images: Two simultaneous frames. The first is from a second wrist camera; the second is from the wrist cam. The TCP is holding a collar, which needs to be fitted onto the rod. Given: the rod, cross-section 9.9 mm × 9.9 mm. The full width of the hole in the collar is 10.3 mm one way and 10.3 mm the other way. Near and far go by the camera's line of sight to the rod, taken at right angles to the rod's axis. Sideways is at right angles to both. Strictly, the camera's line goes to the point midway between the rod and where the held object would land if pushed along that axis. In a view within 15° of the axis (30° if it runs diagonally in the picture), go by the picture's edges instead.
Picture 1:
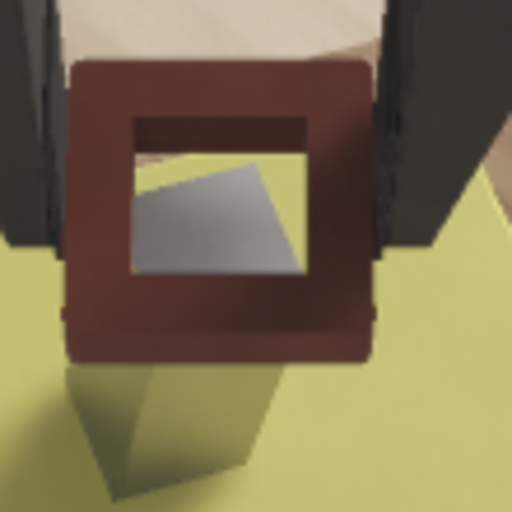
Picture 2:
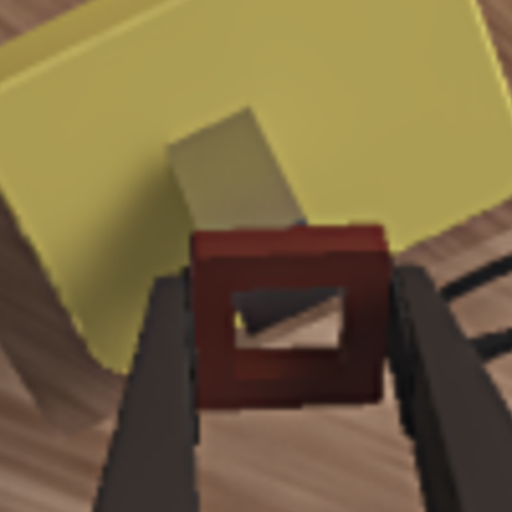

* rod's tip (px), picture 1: x=209, y=248
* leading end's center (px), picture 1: x=218, y=230
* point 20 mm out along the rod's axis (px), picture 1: x=267, y=66
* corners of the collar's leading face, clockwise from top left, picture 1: x=72, y=98, x=368, y=97, x=371, y=367, x=64, y=366
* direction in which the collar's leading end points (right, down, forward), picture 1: [0.06, 0.35, 0.93]
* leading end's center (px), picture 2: x=285, y=304
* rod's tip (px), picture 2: x=277, y=278
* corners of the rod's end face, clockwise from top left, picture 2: x=211, y=262, x=306, y=217, x=341, y=294, x=249, y=338
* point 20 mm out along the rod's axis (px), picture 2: x=331, y=397
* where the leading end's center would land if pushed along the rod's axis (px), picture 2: x=277, y=285
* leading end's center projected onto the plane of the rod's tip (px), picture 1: x=209, y=258
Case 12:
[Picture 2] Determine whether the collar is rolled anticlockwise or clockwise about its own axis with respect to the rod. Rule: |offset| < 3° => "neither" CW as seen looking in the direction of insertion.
clockwise
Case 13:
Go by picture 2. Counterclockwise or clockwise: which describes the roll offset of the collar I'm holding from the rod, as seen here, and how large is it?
Clockwise, 21°.
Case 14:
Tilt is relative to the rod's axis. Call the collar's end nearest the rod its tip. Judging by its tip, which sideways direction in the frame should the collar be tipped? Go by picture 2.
Left
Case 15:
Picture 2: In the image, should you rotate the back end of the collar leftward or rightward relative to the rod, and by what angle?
Rightward, 10°
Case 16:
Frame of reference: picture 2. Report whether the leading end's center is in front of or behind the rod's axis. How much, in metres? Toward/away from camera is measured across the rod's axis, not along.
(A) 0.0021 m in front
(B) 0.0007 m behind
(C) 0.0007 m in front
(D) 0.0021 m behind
B
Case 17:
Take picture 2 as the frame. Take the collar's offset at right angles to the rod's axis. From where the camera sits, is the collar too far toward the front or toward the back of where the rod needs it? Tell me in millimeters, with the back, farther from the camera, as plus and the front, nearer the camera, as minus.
+0.7 mm
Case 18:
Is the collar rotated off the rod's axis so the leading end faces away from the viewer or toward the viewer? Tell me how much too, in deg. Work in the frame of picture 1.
5° away
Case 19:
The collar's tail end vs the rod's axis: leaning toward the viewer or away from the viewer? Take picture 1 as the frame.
toward
